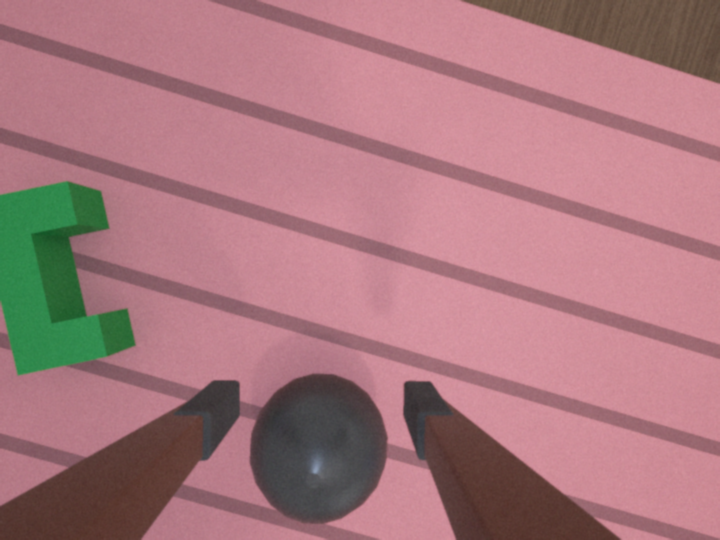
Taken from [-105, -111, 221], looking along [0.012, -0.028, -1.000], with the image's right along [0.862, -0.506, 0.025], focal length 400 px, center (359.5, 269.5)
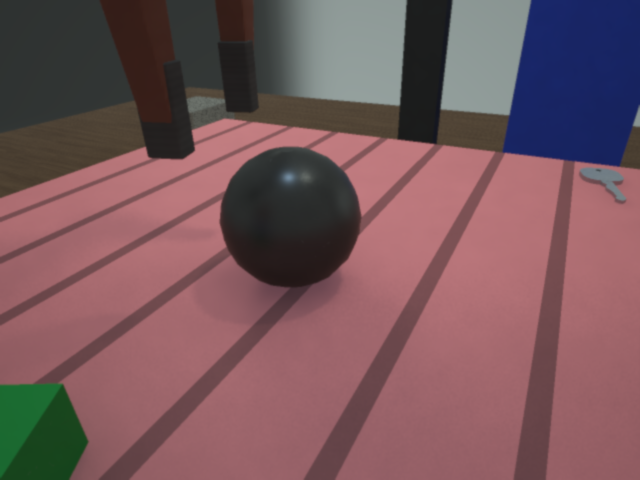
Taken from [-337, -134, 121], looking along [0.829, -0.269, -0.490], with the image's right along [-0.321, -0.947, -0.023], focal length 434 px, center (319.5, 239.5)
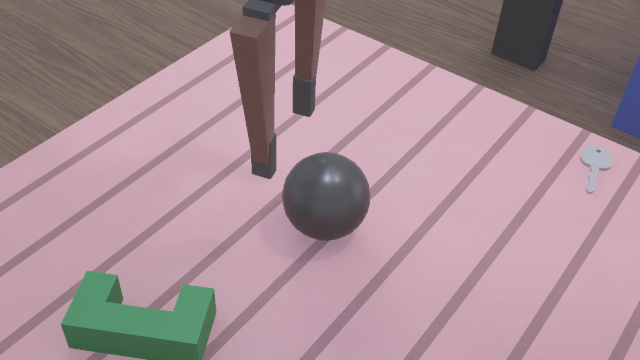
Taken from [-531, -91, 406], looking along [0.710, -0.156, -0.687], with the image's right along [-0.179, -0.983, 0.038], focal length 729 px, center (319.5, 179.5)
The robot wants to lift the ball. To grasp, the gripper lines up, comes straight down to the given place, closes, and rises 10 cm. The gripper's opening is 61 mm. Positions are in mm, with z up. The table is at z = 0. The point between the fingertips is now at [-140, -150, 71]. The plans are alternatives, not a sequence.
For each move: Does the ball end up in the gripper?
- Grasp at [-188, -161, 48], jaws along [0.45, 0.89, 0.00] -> No
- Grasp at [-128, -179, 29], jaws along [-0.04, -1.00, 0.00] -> No
